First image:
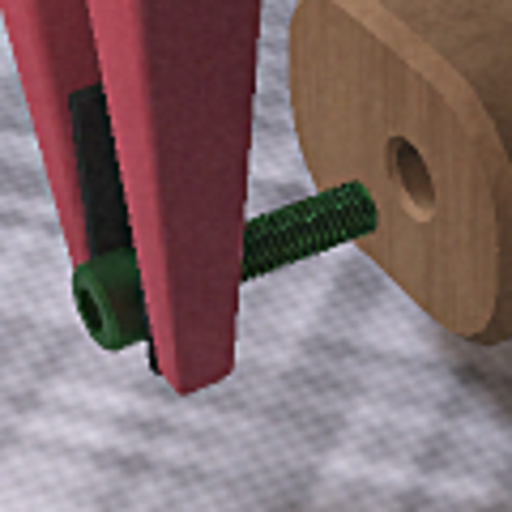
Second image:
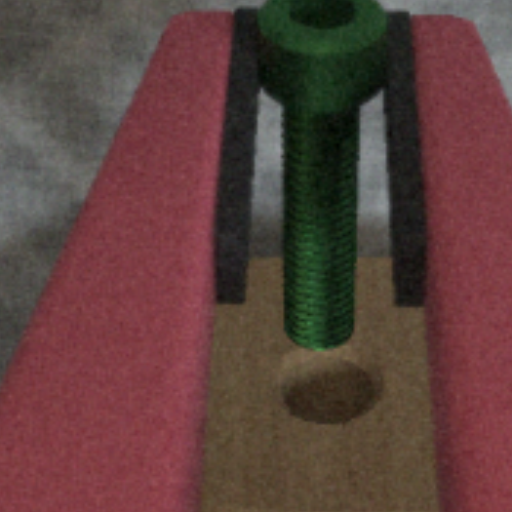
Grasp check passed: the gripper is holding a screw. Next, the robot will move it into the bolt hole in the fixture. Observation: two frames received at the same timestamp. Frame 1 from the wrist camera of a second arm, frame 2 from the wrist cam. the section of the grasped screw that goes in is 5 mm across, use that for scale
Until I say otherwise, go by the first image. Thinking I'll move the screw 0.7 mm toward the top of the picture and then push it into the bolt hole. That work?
Yes. It's already straight, so go ahead.
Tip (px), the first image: (364, 206)
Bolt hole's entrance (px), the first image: (410, 179)
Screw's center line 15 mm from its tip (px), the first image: (211, 264)
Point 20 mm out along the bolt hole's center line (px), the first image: (209, 255)
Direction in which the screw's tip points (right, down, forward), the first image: [0.80, -0.38, 0.46]
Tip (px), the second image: (319, 327)
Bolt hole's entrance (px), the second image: (327, 382)
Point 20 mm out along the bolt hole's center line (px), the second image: (329, 166)
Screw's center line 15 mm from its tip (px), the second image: (320, 159)
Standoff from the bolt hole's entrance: 5.1 mm
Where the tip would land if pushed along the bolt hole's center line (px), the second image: (319, 377)
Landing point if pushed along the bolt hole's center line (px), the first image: (413, 187)

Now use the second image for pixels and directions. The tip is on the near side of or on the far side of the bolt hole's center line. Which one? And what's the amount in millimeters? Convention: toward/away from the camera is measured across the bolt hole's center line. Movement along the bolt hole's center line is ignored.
0.5 mm to the far side

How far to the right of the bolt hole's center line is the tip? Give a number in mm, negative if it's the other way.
-0.6

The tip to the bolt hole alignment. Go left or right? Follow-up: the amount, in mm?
0.6 mm right

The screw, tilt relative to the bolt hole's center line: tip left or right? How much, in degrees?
0°
